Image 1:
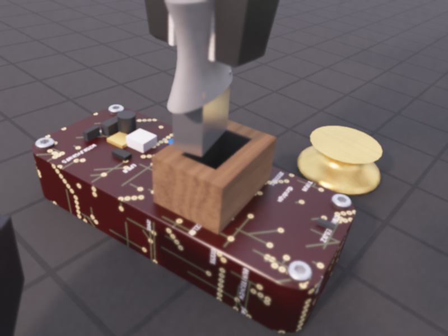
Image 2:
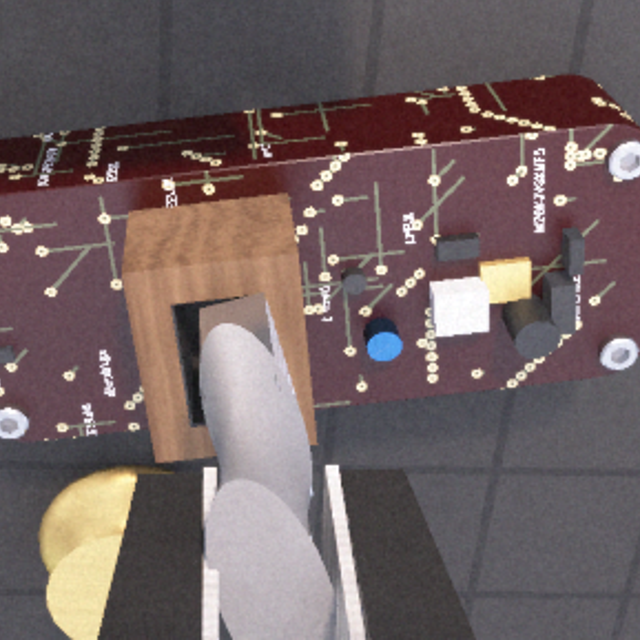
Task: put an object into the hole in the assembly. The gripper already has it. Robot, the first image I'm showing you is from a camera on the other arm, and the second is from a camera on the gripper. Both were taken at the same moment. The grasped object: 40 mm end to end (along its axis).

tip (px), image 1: (201, 139)
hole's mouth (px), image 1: (218, 146)
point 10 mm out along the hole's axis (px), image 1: (220, 116)
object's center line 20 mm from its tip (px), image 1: (203, 72)
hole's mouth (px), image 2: (223, 363)
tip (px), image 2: (248, 350)
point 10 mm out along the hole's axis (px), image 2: (225, 411)
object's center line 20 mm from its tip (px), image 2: (260, 457)
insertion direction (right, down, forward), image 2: [-0.04, -0.40, 0.92]
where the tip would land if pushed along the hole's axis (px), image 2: (247, 338)
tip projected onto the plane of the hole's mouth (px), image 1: (201, 147)
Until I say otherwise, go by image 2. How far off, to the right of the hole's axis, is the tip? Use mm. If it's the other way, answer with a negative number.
3.5
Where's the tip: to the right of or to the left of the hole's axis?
right
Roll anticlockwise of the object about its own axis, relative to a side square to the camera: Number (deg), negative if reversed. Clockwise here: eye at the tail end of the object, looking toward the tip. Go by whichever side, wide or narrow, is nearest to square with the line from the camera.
10
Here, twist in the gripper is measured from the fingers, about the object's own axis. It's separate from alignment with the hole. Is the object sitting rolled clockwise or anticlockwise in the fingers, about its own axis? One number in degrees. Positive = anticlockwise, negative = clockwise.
15
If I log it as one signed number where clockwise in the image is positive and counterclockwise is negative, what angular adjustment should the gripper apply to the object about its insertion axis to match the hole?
9°
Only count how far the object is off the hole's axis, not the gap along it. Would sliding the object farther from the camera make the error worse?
No
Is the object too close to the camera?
Yes.
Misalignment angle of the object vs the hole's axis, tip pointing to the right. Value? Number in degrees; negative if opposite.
-1
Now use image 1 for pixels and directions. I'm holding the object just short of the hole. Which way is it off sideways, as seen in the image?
Left.
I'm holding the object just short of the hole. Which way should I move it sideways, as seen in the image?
Right.
